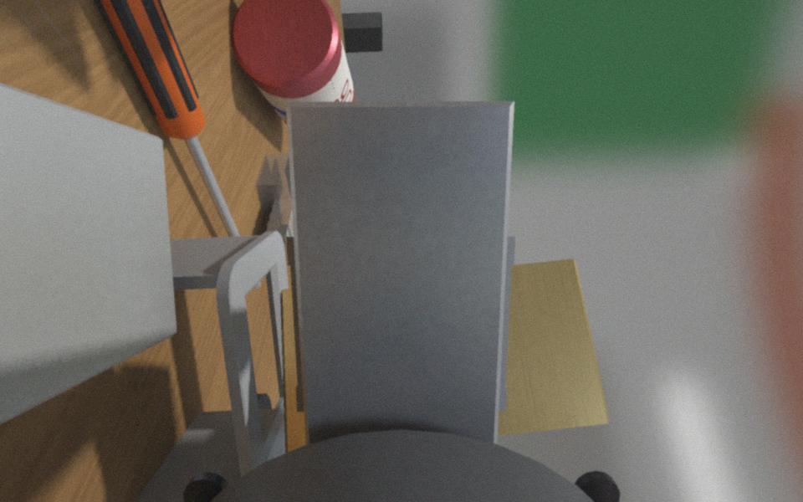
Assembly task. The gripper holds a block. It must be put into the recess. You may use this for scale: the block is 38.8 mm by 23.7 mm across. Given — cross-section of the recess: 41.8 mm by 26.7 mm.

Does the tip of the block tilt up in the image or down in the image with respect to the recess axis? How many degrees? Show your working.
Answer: Tip at (293, 371)
50 mm back along its center line: (484, 351)
If it were straight, that would be at (485, 363)
The difference has a component of 12.4 px up in the image
At about 3.94 px/mm, that's 12.4 / 3.94 = 3.1 mm
Its rear end leans asin(3.1 / 50) = 4° that way, so its tip points down in the image
Answer: down, 4°

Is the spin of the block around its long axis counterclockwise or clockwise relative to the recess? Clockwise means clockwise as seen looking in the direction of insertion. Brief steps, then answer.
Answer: Across its tip, its midline runs from (291, 301) to (296, 448)
Matched to the recess, that would run from (282, 304) to (304, 434)
So it's rolled about 30° clockwise
Answer: clockwise

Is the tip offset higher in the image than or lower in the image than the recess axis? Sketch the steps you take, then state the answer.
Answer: Tip at (293, 371), recess at (271, 355)
Gap along the axis ≈ 8.1 mm
Pushed straight in, it lands at (262, 373)
Its miss has a component of 17.4 px down in the image
Scale that way ≈ 3.82 px/mm
Offset = 17.4 / 3.82 = 4.6 mm
Answer: lower

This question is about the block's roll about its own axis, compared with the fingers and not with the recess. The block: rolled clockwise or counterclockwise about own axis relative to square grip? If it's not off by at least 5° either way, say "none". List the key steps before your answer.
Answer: Across its tip, its midline runs from (291, 301) to (296, 448)
Square in the fingers, that would run from (282, 304) to (304, 434)
So it's rolled about 30° clockwise
Answer: clockwise

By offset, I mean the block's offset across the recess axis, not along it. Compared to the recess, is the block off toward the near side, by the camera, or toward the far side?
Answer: Toward the near side, 8.0 mm.

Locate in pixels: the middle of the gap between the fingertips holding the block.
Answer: (402, 350)

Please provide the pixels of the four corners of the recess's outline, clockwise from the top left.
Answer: (275, 269), (289, 397), (266, 451), (248, 300)

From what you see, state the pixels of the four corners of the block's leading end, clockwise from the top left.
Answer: (280, 293), (300, 307), (306, 443), (285, 454)

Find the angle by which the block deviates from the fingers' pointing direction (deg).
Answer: 92°

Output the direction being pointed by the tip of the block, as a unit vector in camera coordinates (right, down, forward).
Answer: [-0.99, 0.10, -0.01]

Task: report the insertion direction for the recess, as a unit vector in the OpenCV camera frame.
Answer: [-1.00, 0.04, 0.00]
